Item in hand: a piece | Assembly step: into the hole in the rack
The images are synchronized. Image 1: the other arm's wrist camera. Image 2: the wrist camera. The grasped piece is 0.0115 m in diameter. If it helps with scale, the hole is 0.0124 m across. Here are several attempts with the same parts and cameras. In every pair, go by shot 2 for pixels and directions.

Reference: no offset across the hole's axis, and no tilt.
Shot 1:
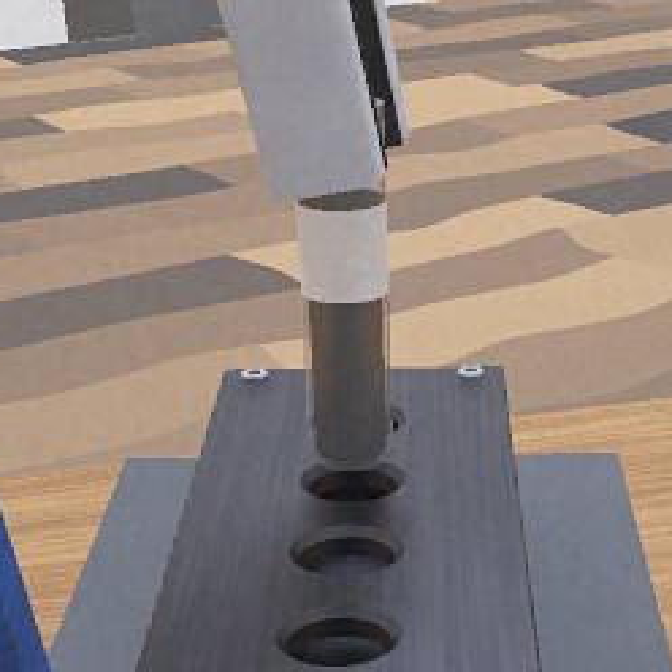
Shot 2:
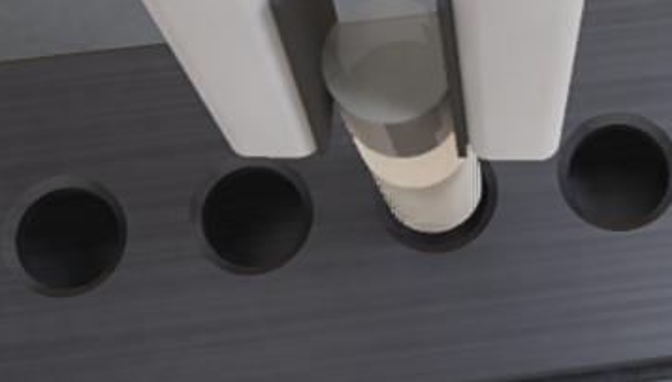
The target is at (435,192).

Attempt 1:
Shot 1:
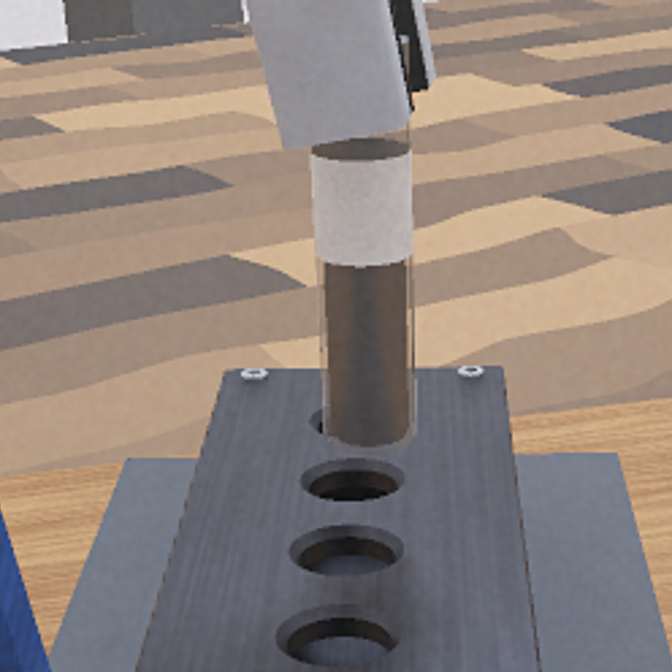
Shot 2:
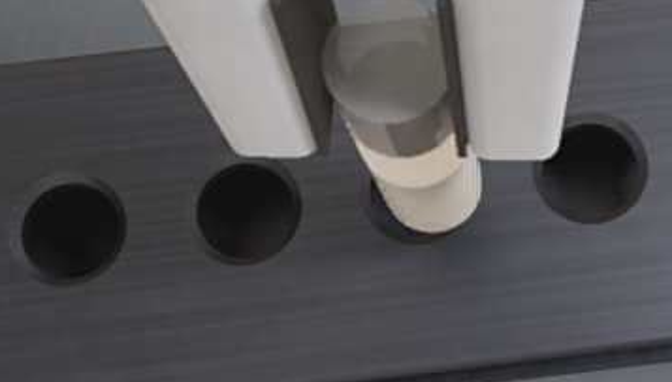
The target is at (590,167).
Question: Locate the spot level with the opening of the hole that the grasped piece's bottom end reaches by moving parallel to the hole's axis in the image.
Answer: (442,211)

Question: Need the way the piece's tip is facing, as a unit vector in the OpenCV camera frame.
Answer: [-0.01, 0.22, 0.98]

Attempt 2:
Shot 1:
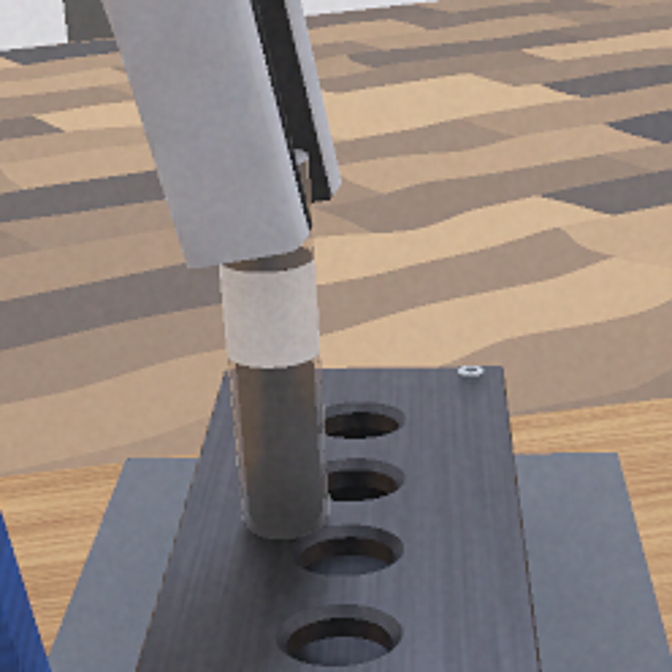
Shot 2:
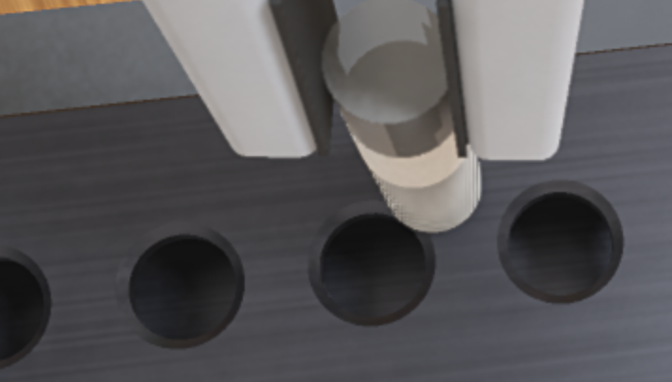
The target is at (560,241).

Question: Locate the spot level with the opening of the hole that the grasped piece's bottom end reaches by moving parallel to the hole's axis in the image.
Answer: (433,186)

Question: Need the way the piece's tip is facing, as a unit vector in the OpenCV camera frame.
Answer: [-0.01, 0.22, 0.98]

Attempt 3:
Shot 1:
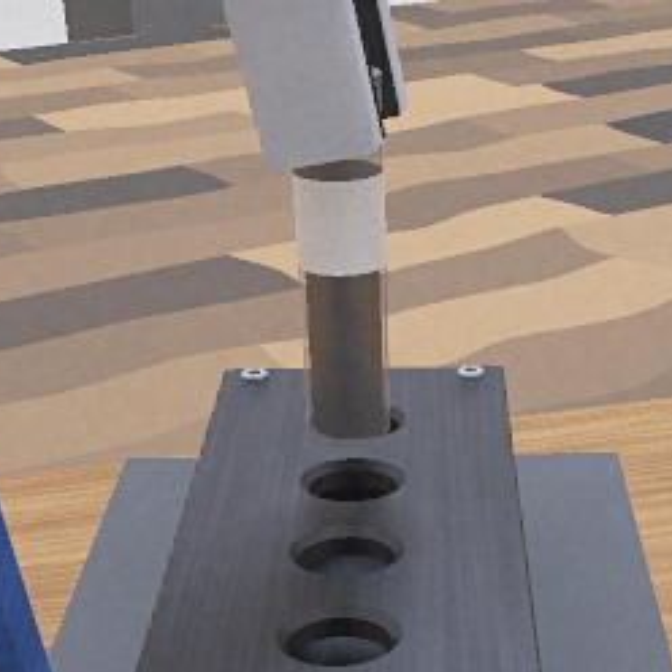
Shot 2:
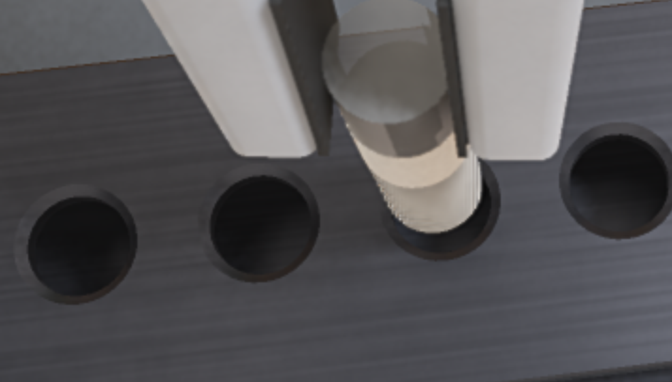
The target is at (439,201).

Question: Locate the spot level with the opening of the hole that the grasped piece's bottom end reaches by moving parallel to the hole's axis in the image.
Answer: (438,199)

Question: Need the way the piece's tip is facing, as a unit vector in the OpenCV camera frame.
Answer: [-0.01, 0.22, 0.98]

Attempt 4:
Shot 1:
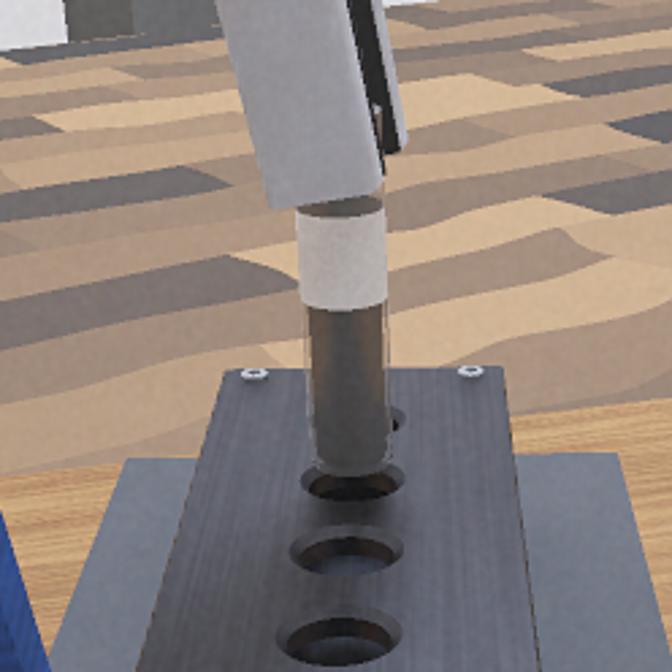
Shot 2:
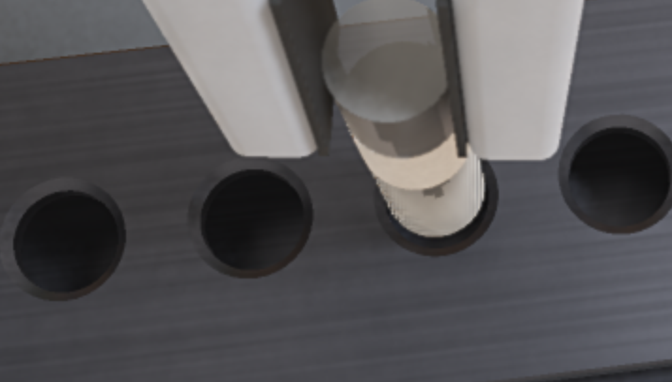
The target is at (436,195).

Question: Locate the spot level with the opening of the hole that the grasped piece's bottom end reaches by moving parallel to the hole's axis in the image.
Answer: (437,195)

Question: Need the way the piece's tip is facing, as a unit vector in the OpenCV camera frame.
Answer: [-0.01, 0.23, 0.97]

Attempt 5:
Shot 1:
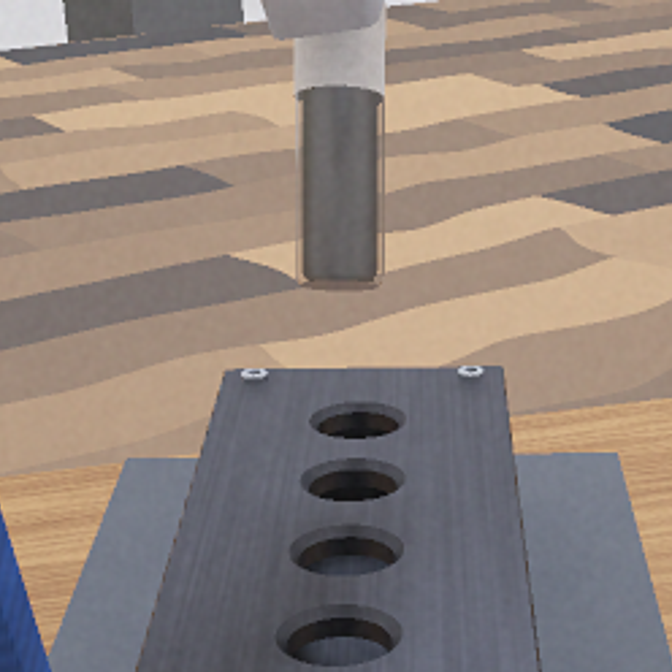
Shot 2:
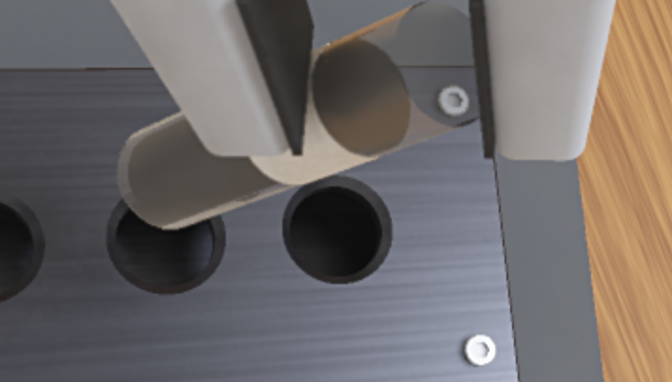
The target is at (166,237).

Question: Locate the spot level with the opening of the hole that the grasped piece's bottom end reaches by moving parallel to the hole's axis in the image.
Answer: (138,234)

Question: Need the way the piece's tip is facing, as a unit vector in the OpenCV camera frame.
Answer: [-0.71, 0.20, 0.67]
